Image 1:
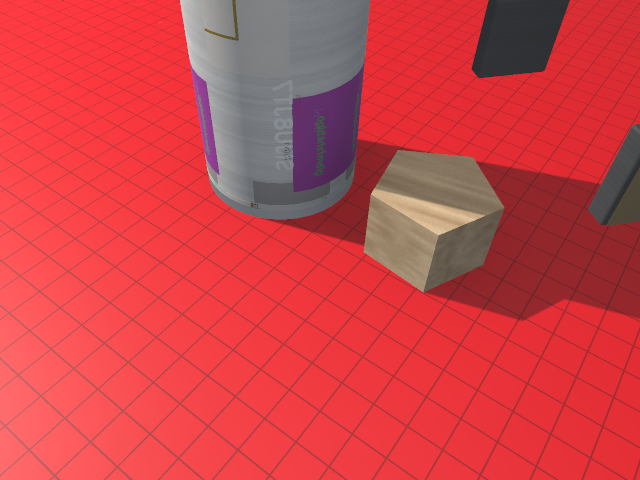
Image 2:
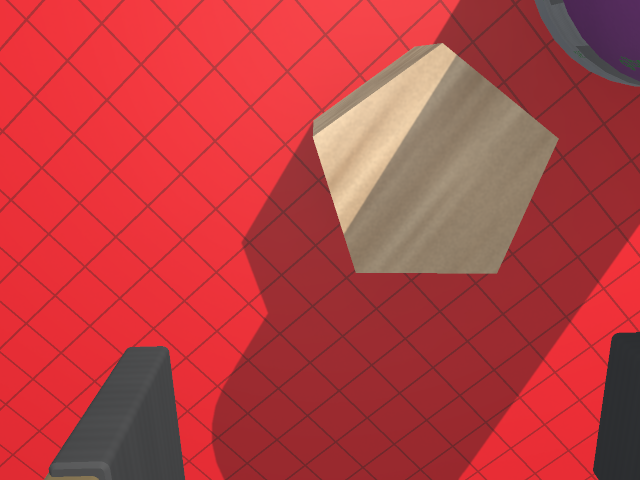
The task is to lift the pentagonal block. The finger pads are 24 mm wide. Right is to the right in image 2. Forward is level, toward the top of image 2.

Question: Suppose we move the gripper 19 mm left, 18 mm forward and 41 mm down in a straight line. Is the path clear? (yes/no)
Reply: no
